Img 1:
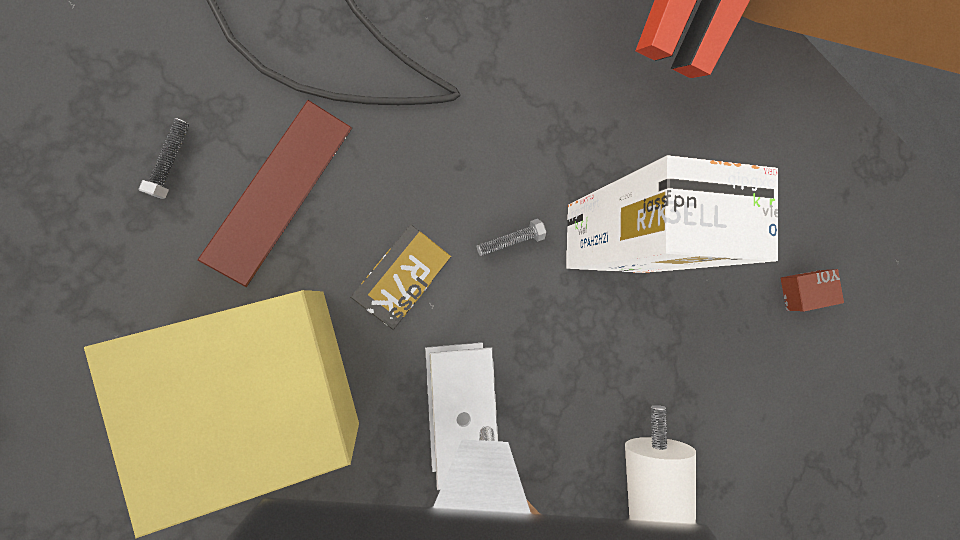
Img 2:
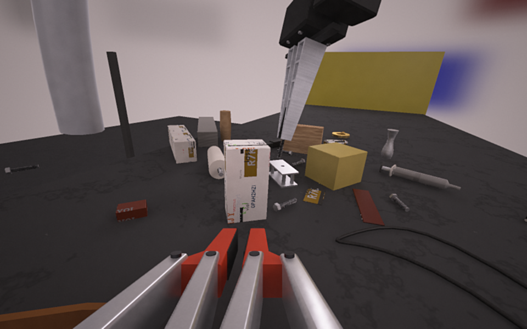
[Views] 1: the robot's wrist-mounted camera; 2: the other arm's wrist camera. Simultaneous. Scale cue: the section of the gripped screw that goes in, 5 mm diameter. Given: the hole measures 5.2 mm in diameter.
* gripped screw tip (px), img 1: x=486, y=432
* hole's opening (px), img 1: x=463, y=419
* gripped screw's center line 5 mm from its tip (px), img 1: x=486, y=439
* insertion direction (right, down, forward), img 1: [-0.20, 0.05, 0.98]
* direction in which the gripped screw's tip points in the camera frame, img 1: [0.03, -0.07, 1.00]
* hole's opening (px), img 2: x=282, y=165
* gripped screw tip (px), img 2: x=278, y=157
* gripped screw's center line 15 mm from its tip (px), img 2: x=281, y=146
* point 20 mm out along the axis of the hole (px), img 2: x=283, y=151
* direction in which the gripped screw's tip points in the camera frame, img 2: [-0.23, 0.96, 0.16]
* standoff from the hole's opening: 11.5 mm
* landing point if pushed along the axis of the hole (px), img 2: x=278, y=165
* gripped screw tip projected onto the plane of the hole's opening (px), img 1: x=479, y=423

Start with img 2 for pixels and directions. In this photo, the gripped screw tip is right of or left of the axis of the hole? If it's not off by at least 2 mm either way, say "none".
left

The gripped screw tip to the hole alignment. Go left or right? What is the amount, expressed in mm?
6.0 mm right

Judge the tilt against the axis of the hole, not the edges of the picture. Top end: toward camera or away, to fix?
toward

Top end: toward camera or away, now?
away

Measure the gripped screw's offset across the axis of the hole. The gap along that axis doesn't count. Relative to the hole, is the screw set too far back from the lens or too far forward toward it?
Too far forward toward the lens, 0.8 mm.

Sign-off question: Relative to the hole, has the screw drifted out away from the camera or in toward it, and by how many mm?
In toward the camera, 0.8 mm

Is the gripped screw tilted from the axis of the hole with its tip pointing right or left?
left

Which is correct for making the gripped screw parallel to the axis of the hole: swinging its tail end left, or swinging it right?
left

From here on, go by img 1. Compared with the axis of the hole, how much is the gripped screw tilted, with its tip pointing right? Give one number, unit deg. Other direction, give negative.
13

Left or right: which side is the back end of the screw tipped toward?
Left
